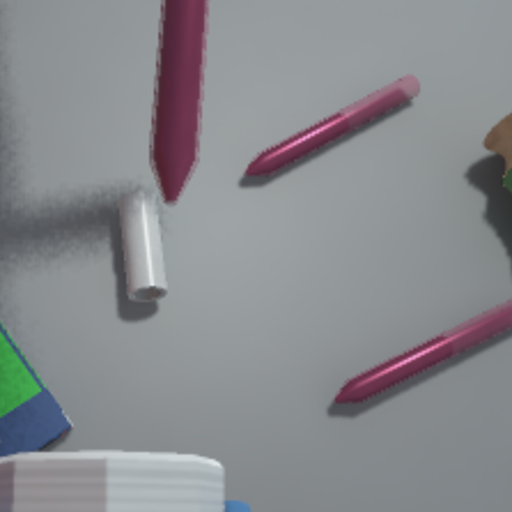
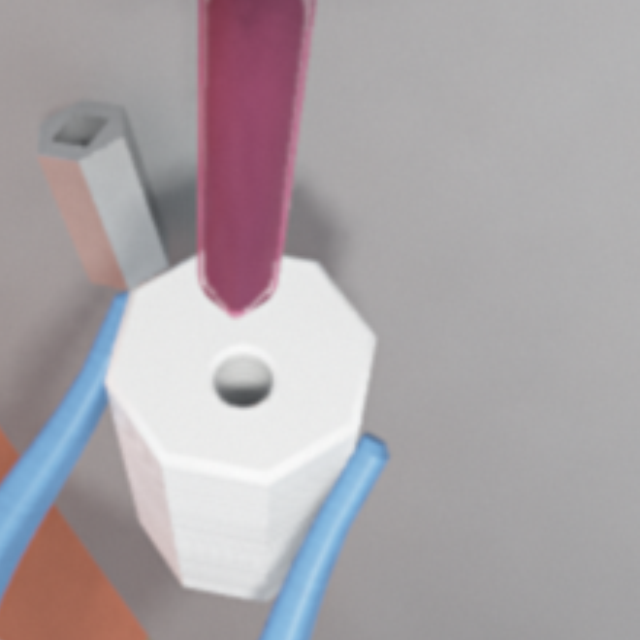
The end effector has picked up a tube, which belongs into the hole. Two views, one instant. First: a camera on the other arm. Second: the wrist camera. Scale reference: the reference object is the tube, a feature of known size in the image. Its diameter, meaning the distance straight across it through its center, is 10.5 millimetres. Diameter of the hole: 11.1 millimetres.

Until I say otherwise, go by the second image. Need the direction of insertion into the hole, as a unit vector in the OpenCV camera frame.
[-0.03, 0.31, 0.95]
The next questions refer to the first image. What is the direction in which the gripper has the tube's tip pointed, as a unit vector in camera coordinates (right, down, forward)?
[-0.08, 0.97, -0.21]
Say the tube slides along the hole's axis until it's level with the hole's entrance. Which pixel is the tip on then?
(171, 453)
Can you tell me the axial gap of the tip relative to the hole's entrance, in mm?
51
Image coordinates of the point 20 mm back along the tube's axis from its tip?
(177, 114)
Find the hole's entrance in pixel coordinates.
(119, 458)
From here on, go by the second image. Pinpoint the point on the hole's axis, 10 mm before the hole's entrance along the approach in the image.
(242, 348)
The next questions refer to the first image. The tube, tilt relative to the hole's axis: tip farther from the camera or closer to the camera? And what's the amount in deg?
1° farther
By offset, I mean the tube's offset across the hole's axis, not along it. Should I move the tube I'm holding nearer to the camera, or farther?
I should move it farther.
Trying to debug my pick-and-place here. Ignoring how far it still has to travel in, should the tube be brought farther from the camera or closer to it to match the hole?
Farther
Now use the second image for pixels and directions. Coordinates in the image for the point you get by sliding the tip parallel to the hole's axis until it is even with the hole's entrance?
(240, 468)
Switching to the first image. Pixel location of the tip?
(170, 203)
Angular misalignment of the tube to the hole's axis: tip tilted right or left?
left
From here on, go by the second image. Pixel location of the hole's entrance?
(243, 377)
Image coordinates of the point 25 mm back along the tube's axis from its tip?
(243, 203)
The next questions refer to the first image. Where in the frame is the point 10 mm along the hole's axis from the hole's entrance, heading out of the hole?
(120, 410)
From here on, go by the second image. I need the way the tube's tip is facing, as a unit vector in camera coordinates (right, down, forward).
[-0.08, 0.25, 0.97]
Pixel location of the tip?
(235, 310)
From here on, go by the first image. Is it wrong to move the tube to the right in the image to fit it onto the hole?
Yes
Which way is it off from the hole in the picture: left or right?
Right
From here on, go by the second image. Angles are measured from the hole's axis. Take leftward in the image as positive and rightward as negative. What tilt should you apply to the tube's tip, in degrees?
-3°
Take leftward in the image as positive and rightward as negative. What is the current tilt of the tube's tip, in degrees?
3°
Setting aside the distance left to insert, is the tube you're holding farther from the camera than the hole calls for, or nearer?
Nearer
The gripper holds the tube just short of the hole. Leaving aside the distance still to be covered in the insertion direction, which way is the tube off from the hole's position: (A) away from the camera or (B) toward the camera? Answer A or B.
B
